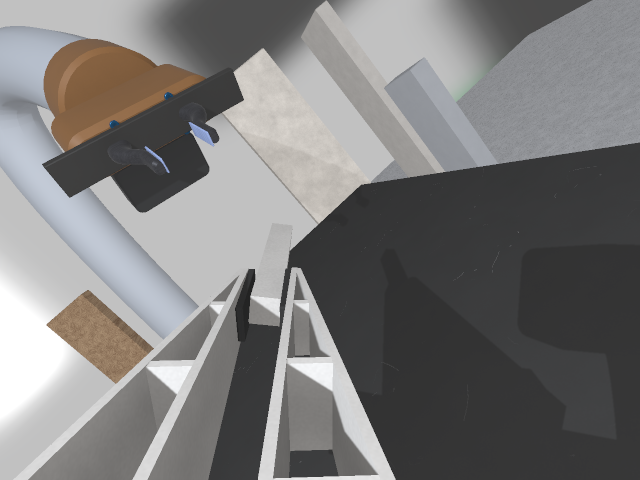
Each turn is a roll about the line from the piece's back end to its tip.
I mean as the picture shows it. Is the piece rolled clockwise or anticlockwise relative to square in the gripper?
clockwise
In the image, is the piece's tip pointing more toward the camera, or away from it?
away
